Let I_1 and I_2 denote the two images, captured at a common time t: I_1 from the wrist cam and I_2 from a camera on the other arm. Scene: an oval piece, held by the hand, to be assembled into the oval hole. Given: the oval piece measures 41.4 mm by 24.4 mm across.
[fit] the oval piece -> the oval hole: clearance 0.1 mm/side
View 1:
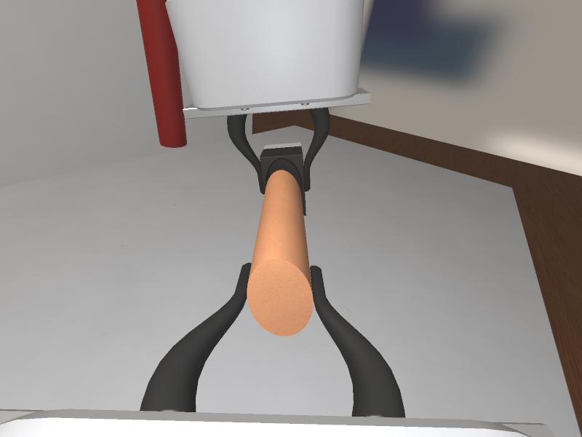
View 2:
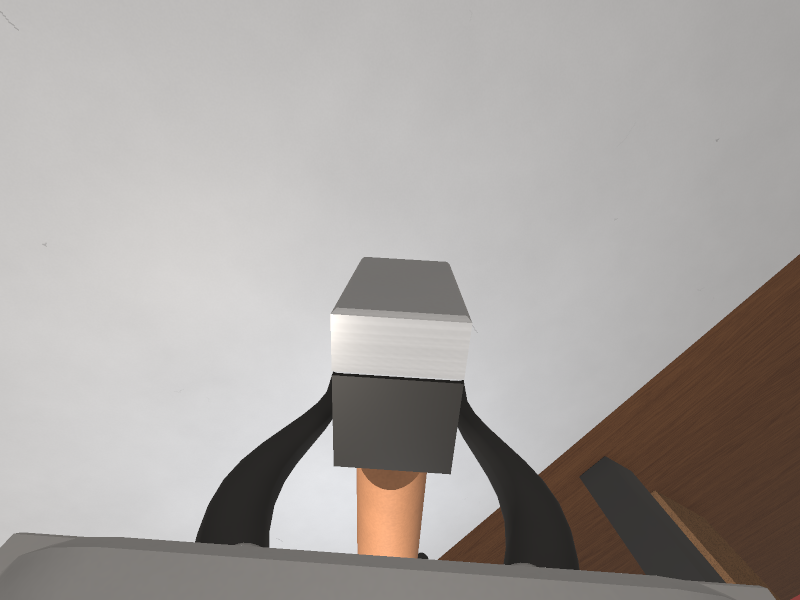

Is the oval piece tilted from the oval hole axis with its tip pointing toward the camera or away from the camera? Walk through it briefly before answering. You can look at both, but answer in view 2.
Tip at (393, 434)
50 mm back along its center line: (389, 529)
If it were straight, that would be at (387, 535)
The difference has a component of 6.4 px away from the camera
At about 2.54 px/mm, that's 6.4 / 2.54 = 2.5 mm
Its back end leans asin(2.5 / 50) = 3° that way, so its tip points toward the camera
So: Toward
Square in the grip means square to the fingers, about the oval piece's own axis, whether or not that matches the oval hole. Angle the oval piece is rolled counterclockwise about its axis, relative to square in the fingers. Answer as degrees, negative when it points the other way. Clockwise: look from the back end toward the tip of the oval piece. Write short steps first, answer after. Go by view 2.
Across its tip, its midline runs from (358, 431) to (429, 436)
Square in the fingers, that would run from (357, 435) to (429, 432)
So it's rolled about 9° counterclockwise
So: +9
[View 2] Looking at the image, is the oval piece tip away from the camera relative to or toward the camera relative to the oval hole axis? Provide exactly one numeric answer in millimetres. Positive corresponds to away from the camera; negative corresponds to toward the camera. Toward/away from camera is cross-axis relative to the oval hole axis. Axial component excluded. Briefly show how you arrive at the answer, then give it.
View 2: tip at (393, 434), oval hole at (396, 410)
View 1: tip at (283, 199), oval hole at (284, 188)
Let g be the gap along the axis, d the offset away from view 2's camera, and s the offset to the right in view 2
s ≈ -0.3 mm
In view 2 it looks 7.6 mm out along the axis: 0.78 g - 0.63 d = 7.6
In view 1 it looks 7.3 mm out along the axis: 0.35 g + 0.93 d - 0.14 s = 7.3
Solving: g = 12.3 mm, d = 3.2 mm
So: +3.2
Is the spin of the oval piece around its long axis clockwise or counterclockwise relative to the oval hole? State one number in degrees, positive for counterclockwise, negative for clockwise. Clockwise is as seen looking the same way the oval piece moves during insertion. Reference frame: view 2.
+1
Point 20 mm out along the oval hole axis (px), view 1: (283, 199)
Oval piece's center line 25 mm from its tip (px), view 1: (283, 217)
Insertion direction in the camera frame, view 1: [0.00, -0.46, 0.89]
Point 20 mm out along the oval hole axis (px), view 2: (393, 459)
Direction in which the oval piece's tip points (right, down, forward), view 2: [0.04, -0.91, -0.41]
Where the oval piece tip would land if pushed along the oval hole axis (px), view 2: (395, 403)
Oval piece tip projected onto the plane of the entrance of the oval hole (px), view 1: (284, 192)
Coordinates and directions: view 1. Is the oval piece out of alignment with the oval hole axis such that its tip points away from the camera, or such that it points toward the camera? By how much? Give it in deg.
3° toward
